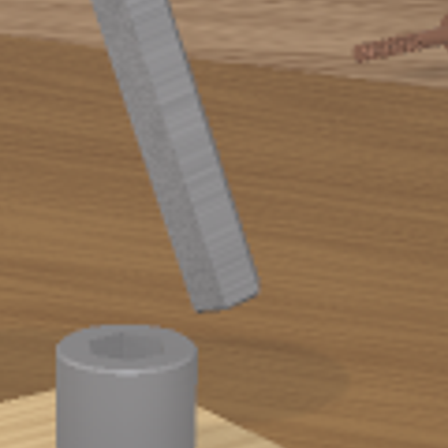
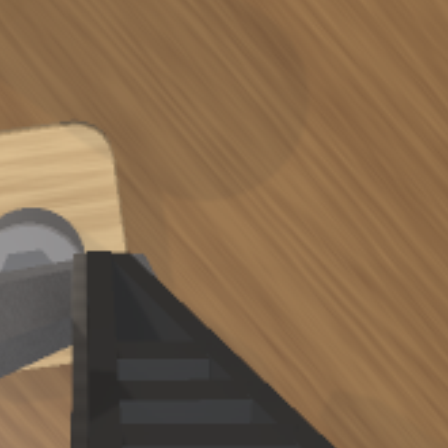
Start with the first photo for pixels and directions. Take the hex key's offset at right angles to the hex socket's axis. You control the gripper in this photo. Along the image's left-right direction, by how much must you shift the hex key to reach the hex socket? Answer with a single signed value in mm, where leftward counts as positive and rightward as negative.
+11.4 mm

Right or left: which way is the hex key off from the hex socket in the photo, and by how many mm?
Right, 11.4 mm

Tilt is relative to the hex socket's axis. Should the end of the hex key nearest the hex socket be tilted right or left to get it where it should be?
left

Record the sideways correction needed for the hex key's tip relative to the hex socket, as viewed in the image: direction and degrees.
Left, 18.2°

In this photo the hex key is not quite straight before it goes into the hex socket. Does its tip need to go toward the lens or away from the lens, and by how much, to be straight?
Away from the lens, 2.0°

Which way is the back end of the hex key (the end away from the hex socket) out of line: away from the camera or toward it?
Away from the camera

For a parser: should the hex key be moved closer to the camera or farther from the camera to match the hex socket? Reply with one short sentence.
It should be moved closer to the camera.
